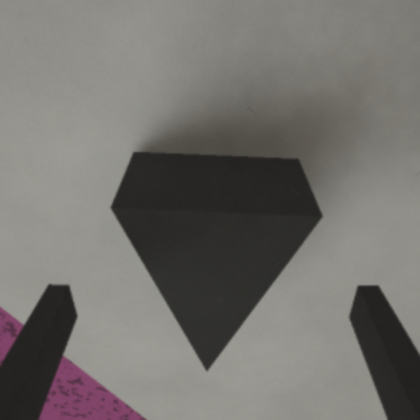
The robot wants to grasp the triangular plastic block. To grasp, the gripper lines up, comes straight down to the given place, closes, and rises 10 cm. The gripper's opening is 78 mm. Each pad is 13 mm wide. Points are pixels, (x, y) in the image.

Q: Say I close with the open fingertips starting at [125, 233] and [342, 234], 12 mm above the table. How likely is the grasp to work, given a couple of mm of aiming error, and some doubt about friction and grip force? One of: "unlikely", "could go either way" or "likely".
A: likely
